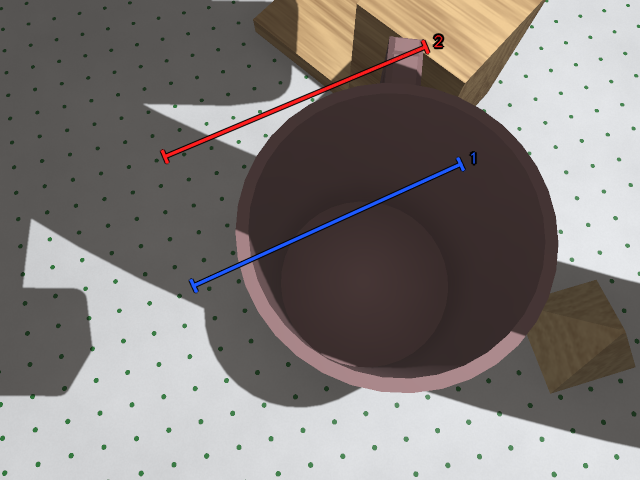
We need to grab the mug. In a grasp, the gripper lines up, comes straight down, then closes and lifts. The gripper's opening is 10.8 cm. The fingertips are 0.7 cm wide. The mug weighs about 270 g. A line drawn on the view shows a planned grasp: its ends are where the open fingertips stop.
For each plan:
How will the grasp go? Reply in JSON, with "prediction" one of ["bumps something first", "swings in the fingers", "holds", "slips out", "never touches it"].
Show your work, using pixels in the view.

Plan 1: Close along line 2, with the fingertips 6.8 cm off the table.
Open fingertips: (164, 156) and (425, 46)
Way in: a finger hits the stepped block at (430, 33).
Answer: {"prediction": "bumps something first"}
